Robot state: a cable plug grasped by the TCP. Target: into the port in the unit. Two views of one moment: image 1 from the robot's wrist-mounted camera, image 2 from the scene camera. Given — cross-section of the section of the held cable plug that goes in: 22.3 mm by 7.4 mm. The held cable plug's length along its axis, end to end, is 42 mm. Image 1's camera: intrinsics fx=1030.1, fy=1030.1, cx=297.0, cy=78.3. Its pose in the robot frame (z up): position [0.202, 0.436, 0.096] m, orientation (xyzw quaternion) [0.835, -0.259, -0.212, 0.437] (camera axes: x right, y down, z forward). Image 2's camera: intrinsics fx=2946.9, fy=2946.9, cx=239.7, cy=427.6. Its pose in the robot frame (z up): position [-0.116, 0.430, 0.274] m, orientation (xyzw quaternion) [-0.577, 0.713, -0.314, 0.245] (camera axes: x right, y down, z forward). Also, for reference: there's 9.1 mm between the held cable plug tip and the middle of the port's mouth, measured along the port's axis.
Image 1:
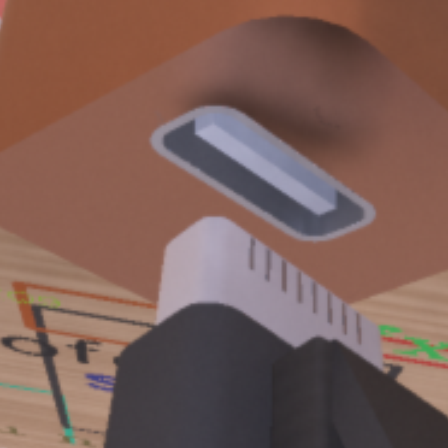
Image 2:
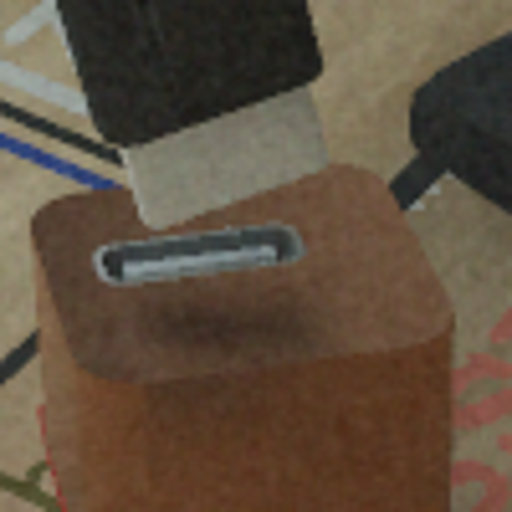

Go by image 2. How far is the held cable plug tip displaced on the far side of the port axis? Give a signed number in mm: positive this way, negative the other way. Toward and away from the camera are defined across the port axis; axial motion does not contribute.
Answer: -1

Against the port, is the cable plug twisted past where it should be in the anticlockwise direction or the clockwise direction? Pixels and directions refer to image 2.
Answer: anticlockwise

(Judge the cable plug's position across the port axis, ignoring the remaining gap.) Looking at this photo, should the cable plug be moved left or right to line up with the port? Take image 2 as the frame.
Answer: It should be moved left.

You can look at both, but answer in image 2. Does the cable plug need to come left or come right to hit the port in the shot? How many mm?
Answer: Left, 4 mm

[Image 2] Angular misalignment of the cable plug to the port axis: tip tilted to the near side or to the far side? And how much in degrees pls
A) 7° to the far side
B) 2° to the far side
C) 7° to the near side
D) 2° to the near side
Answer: C

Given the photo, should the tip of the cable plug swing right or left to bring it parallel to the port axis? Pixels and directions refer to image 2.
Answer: left

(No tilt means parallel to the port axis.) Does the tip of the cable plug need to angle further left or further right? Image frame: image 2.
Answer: Further left
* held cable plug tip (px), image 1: (276, 292)
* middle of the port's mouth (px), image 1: (269, 179)
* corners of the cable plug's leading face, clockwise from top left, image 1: (155, 250), (214, 207), (389, 332), (331, 367)
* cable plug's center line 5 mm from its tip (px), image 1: (276, 337)
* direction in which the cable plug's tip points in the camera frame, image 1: [0.00, -0.60, 0.80]
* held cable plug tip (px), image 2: (235, 190)
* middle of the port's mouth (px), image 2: (199, 253)
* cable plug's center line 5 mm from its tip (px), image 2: (224, 150)
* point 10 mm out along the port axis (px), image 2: (196, 178)
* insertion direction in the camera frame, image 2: [0.02, 0.83, 0.55]
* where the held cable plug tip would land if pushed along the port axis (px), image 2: (237, 259)
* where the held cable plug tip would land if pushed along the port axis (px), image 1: (277, 205)
